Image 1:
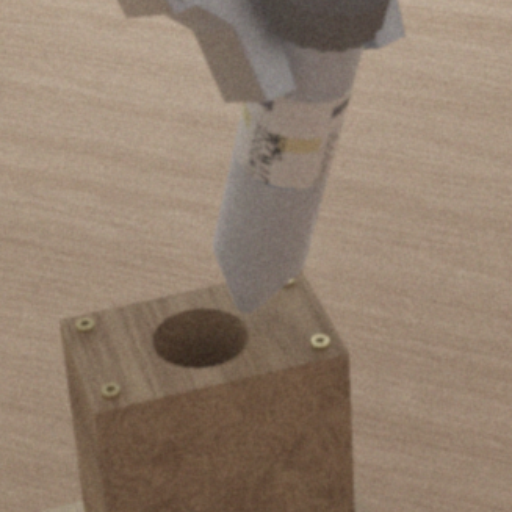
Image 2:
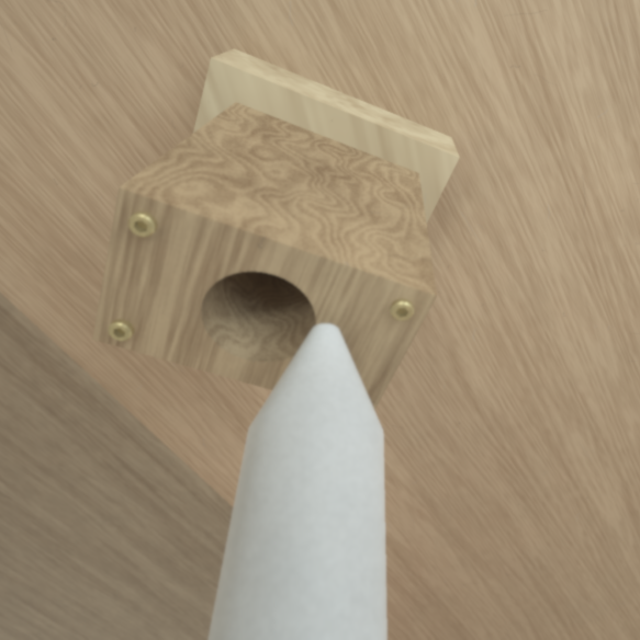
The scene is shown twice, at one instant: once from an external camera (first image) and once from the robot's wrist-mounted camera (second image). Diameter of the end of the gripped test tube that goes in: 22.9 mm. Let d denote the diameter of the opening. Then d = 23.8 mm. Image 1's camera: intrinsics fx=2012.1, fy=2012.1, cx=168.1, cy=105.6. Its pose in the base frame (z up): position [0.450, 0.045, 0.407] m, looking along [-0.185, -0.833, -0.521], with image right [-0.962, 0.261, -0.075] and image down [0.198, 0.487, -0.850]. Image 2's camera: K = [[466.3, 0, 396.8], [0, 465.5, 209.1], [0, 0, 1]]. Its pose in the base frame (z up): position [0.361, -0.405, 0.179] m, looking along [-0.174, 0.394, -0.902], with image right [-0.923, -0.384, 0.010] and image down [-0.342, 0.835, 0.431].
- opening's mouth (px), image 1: [200, 337]
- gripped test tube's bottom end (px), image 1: [246, 304]
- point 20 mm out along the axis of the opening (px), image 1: [194, 272]
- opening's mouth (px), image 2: [259, 319]
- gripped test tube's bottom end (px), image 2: [325, 331]
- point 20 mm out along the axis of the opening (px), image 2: [228, 394]
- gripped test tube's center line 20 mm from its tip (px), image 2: [317, 432]
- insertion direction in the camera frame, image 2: [-0.01, -0.43, 0.90]
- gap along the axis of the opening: 3.2 mm
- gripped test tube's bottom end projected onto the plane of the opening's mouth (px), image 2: [327, 321]
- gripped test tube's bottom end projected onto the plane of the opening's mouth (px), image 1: [246, 314]
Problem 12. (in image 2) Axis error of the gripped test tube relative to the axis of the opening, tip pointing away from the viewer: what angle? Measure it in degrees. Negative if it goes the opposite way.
-16
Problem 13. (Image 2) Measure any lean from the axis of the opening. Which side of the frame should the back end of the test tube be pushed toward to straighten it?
Left
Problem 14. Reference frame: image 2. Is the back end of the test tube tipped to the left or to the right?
right
